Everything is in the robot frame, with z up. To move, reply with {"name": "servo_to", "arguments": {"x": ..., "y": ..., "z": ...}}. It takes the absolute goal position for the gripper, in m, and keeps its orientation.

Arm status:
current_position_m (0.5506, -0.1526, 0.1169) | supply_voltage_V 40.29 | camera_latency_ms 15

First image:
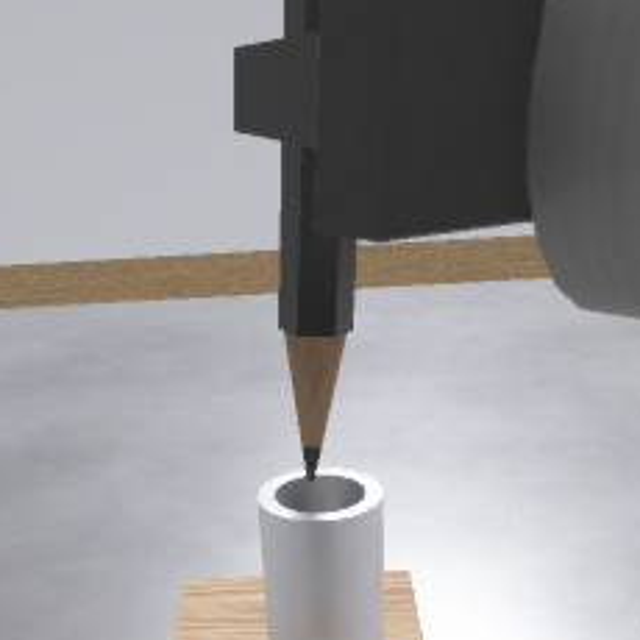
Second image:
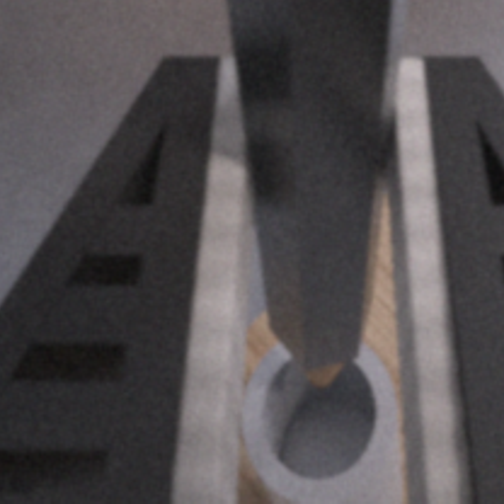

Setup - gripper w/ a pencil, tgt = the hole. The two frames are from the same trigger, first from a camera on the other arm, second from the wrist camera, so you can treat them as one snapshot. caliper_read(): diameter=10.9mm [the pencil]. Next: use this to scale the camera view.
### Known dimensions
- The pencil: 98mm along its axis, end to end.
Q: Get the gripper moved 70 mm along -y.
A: {"name": "servo_to", "arguments": {"x": 0.5506, "y": -0.2226, "z": 0.1169}}
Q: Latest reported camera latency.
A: 15 ms
